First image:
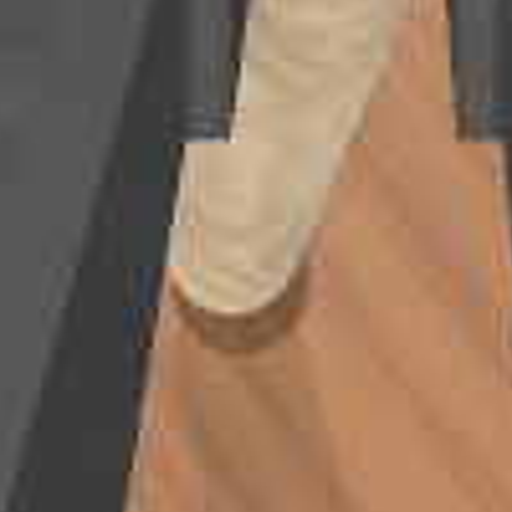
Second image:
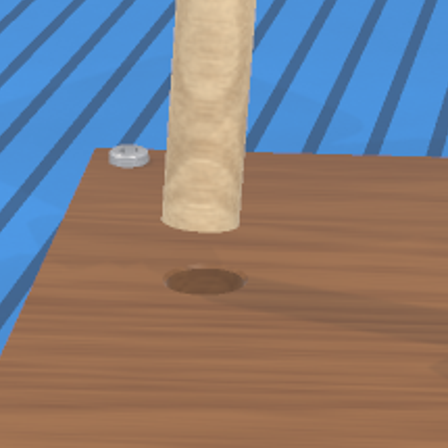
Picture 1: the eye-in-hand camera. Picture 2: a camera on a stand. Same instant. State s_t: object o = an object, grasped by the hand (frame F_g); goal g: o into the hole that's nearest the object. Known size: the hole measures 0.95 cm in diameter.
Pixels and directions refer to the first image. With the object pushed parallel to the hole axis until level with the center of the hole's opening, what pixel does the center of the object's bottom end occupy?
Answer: [232, 279]
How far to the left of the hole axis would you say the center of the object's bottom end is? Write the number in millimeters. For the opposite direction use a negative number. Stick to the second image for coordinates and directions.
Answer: 0.5
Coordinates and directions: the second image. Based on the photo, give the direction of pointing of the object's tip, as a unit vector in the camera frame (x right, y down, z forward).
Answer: [-0.08, 0.95, 0.31]
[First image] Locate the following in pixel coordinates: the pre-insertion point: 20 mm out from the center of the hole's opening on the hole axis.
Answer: [241, 186]
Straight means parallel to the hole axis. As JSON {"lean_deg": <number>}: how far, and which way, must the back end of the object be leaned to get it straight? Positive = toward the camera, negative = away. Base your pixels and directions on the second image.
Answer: {"lean_deg": 5.1}
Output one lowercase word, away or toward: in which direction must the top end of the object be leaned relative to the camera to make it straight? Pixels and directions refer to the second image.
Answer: toward
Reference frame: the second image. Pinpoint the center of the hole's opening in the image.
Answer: [205, 279]
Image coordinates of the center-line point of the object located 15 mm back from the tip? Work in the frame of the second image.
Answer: [209, 97]
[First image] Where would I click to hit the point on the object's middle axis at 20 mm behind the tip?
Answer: [267, 144]
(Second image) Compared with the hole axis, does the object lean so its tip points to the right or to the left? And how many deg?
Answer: Left, 4.4°
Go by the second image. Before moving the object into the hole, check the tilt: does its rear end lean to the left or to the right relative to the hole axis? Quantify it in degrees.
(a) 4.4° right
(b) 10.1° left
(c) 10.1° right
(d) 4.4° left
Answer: a
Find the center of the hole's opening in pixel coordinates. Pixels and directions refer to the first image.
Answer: [242, 280]
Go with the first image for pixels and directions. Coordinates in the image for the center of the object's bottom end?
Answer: [231, 246]
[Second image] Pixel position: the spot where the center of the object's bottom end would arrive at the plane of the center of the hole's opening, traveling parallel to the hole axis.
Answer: [200, 280]
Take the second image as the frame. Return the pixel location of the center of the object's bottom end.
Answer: [200, 221]
